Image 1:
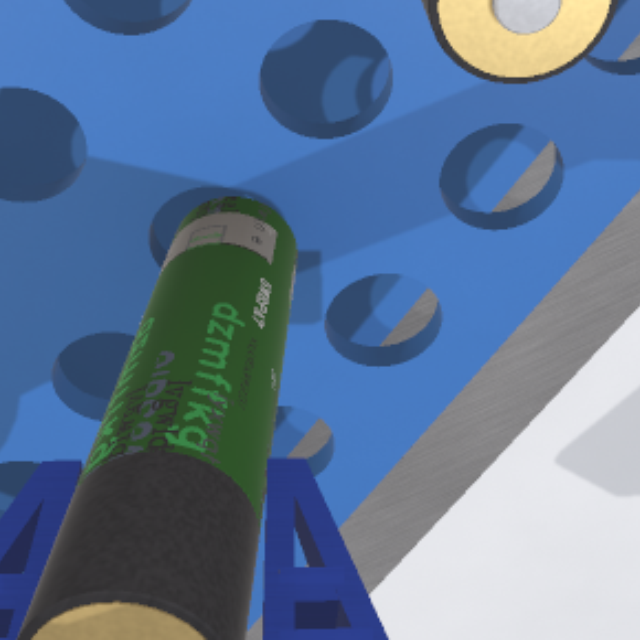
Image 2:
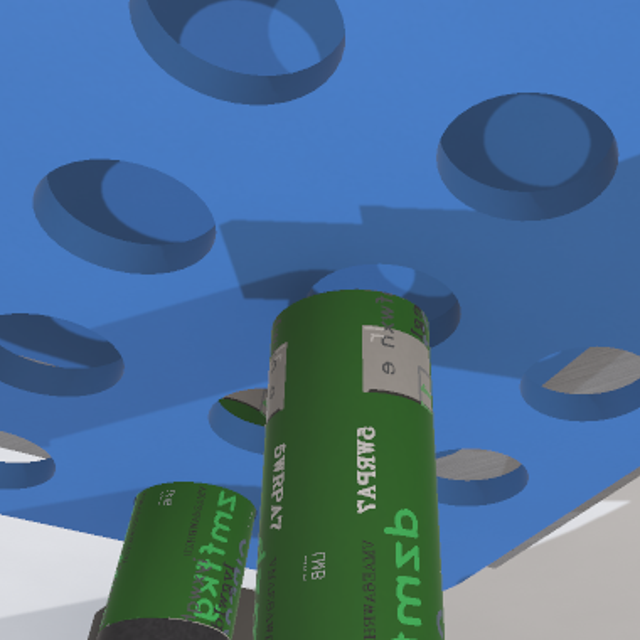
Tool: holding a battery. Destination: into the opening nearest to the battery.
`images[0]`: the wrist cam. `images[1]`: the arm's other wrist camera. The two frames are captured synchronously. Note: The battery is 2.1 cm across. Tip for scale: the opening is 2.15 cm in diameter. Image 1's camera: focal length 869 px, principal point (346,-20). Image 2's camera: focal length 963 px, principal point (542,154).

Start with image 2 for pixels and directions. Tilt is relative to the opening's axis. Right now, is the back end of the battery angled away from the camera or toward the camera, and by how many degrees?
Away from the camera, 5 degrees
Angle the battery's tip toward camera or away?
away
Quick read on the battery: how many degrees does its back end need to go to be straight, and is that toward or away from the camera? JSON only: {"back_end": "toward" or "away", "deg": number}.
{"back_end": "toward", "deg": 5}
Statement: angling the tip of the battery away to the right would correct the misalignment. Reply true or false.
true
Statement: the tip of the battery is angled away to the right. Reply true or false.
false
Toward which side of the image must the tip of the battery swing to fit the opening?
Right
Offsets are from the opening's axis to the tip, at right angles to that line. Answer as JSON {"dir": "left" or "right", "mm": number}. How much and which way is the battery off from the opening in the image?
{"dir": "left", "mm": 4.1}
